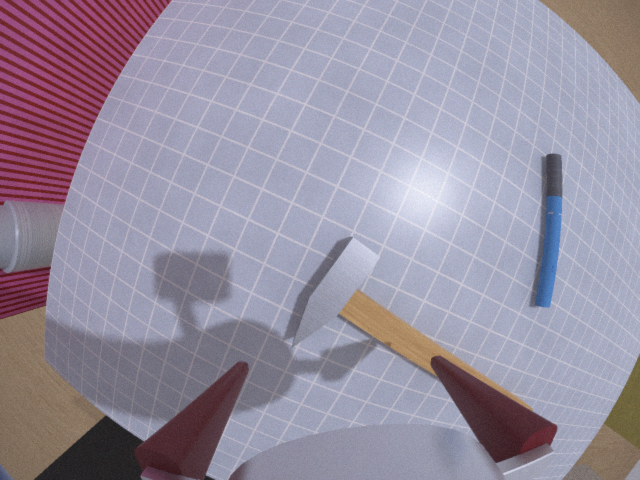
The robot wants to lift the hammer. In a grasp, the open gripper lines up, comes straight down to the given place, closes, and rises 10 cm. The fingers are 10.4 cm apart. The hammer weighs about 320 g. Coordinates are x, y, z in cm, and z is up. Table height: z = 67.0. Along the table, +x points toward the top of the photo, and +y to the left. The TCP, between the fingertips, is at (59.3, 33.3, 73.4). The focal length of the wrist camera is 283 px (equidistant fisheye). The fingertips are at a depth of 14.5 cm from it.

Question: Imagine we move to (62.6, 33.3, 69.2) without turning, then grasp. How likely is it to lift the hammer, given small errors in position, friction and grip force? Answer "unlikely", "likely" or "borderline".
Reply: borderline

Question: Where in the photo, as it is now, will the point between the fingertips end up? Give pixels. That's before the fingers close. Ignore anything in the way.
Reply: (337, 294)
